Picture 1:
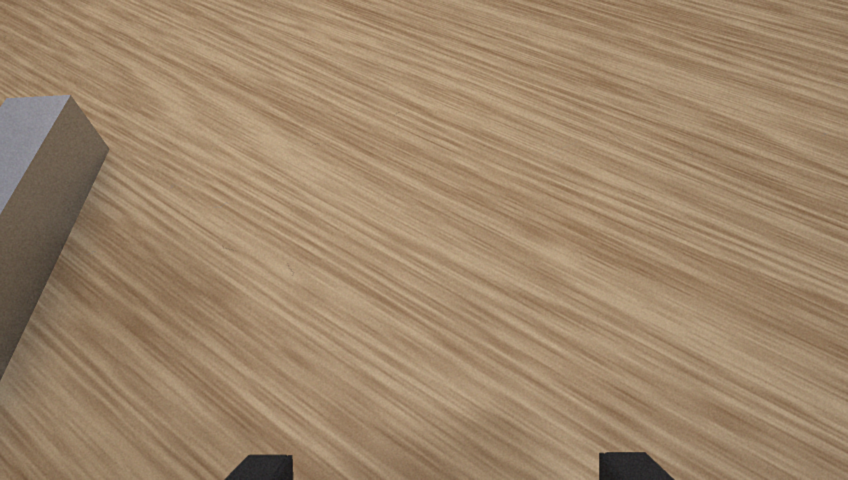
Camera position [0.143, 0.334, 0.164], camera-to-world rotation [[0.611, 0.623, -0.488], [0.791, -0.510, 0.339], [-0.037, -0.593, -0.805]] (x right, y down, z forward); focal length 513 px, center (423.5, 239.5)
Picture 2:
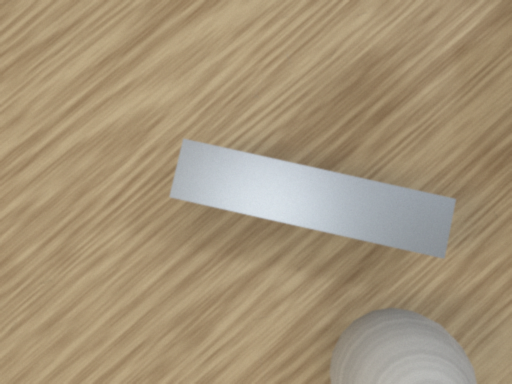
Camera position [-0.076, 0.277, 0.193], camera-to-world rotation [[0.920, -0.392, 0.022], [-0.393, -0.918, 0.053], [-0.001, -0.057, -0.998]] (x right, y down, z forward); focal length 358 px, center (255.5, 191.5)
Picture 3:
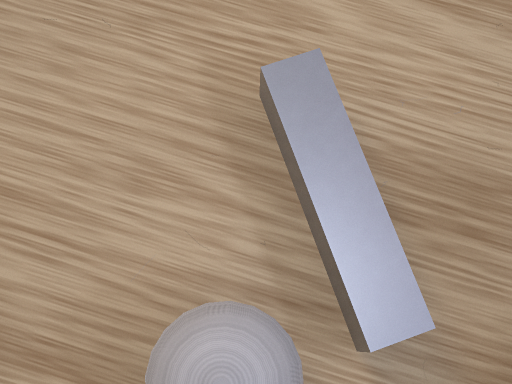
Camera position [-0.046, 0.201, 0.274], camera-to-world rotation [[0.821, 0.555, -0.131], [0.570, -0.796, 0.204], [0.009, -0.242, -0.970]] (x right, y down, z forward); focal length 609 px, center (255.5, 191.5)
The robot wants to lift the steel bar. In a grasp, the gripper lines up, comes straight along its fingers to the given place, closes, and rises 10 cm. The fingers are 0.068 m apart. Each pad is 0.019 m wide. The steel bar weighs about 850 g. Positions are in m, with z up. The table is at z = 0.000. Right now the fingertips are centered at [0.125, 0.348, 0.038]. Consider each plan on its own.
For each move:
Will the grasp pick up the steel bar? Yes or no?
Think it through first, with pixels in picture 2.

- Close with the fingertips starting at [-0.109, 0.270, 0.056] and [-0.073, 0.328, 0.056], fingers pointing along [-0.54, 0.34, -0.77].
Open fingertips: [181, 263] and [210, 89]
Their height above the table: 0.056 m
Way in: clear.
Between the pads: nothing. They close 0.024 m short of it.
Answer: No

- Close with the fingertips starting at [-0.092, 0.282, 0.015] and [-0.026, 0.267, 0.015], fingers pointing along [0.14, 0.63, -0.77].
Open fingertips: [221, 217] and [356, 191]
Their height above the table: 0.015 m
Way in: a finger hits the steel bar at [398, 240].
Answer: No

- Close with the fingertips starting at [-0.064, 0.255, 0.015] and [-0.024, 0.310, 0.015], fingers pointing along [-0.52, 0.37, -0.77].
Open fingertips: [296, 244] and [324, 112]
Their height above the table: 0.015 m
Way in: clear.
The fingers overlap it by 0.029 m from their tips.
Width at the pads: 0.027 m
Once gripped, the pads press on it head-on.
Weight: about 850 g
Center of mass: [307, 199]
The pads can hold that.
Answer: Yes
